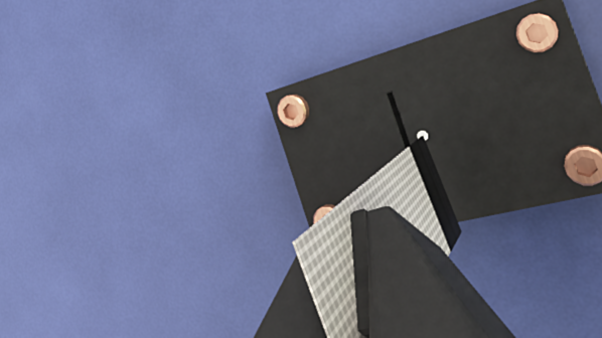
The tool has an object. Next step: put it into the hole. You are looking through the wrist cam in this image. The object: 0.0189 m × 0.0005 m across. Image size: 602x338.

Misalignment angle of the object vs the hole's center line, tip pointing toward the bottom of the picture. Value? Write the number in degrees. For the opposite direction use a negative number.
0
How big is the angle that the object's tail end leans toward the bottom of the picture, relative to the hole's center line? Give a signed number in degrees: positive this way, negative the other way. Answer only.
0
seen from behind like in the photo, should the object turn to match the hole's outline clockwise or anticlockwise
clockwise
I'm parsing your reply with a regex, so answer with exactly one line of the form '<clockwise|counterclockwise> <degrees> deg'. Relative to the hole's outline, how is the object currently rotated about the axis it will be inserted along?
counterclockwise 3 deg
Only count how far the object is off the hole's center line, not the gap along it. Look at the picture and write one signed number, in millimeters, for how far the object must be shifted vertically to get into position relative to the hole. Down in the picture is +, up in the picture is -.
-6.7 mm
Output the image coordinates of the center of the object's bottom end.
[441, 183]
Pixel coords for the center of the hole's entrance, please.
[405, 140]
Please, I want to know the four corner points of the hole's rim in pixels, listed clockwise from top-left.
[386, 93], [391, 92], [424, 188], [419, 189]
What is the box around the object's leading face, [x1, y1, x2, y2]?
[421, 137, 461, 230]
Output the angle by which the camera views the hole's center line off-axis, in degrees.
20
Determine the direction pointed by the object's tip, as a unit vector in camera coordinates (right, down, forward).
[0.44, -0.07, 0.90]
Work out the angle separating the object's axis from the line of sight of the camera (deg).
20
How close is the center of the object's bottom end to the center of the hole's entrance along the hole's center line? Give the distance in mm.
3.4 mm
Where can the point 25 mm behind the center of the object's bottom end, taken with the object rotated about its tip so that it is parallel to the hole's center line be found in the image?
[406, 228]
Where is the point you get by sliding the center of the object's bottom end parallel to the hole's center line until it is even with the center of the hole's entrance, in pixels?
[444, 178]
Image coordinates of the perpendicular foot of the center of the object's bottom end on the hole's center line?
[400, 144]
